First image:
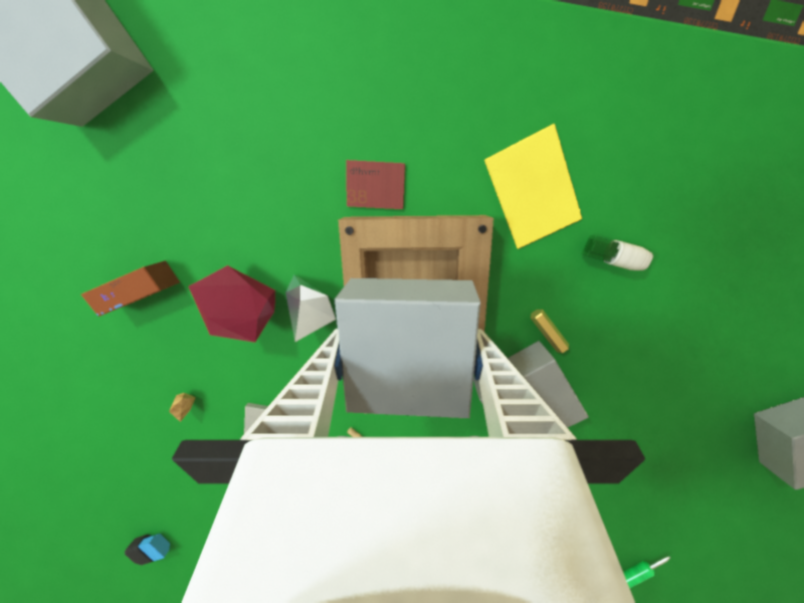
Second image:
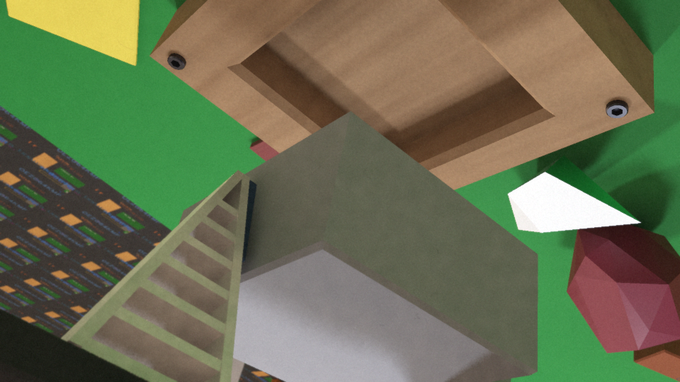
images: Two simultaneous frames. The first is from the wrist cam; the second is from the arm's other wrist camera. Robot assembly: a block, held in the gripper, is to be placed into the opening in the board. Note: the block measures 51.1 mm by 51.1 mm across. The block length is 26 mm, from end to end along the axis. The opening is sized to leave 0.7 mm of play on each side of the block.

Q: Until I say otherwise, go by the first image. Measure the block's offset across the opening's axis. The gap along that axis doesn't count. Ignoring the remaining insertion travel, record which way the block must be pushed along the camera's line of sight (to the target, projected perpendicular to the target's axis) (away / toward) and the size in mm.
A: Toward, 3.1 mm
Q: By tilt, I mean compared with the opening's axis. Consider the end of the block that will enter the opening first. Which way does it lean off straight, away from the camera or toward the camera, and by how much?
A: Toward the camera, 2°
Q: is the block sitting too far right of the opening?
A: no
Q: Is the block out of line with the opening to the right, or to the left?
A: left
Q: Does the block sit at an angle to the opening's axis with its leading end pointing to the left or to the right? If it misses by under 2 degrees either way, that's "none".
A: Right
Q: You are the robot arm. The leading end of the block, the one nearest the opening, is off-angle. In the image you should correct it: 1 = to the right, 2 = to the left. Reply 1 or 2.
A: 2
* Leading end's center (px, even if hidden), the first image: [410, 332]
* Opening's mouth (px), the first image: [411, 296]
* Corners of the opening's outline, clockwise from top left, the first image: [363, 251], [459, 250], [455, 337], [368, 338]
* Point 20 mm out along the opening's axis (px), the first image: [412, 309]
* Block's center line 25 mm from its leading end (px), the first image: [406, 363]
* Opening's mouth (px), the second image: [384, 90]
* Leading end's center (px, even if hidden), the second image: [355, 228]
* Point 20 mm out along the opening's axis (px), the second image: [365, 153]
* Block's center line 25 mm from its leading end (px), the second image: [334, 343]
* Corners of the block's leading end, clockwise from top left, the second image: [190, 207], [351, 112], [531, 249], [358, 303]
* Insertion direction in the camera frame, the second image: [0.24, -0.79, 0.56]
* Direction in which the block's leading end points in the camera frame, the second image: [0.16, -0.81, 0.56]
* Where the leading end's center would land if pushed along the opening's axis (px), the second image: [395, 87]
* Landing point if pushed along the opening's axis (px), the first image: [410, 301]
